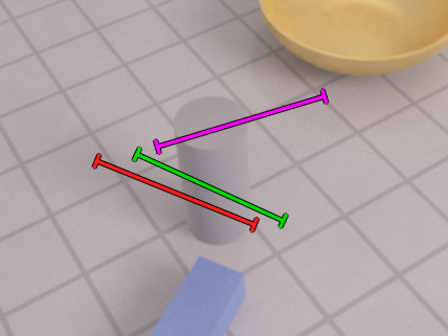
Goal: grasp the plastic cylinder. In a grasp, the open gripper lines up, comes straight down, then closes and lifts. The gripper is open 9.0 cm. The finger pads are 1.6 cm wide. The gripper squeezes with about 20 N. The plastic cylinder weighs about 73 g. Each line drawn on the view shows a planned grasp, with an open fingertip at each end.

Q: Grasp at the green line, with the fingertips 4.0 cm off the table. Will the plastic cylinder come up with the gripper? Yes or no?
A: Yes
